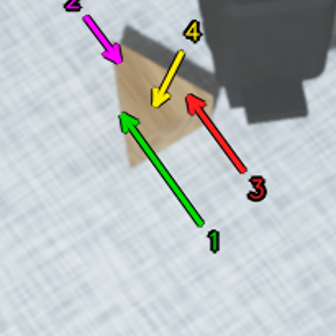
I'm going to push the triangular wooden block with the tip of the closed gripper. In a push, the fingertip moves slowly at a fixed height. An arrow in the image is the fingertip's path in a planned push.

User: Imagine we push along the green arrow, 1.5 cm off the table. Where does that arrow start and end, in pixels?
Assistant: From [200, 223] to [123, 116]

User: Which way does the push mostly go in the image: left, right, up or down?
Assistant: up

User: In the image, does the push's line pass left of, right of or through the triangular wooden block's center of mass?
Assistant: Left of it

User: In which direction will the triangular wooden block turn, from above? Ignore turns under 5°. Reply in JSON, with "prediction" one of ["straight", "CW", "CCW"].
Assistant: {"prediction": "CW"}
